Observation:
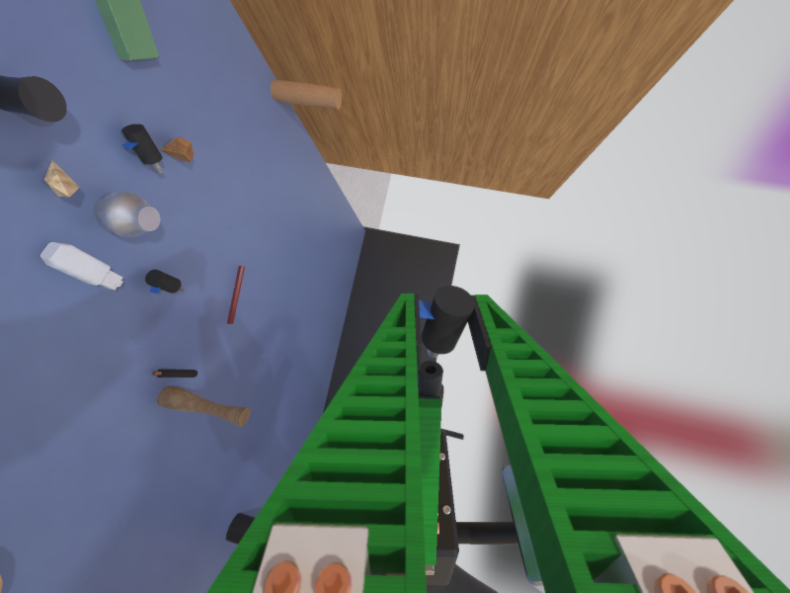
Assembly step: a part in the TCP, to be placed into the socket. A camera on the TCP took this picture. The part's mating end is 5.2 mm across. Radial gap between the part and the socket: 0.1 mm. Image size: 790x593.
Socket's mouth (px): [430, 369]
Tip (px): [433, 353]
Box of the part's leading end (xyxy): [427, 348, 438, 358]
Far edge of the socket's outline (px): [431, 365]
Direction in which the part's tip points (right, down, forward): [-0.13, 0.67, 0.73]
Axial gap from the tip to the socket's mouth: 13 mm
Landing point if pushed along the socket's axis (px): [431, 372]
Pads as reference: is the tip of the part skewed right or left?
Left
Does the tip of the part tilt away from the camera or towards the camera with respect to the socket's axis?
Away
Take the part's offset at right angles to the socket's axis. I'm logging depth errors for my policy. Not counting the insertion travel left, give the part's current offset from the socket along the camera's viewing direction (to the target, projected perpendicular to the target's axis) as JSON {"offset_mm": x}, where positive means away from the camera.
{"offset_mm": -2}
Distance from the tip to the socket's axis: 2 mm
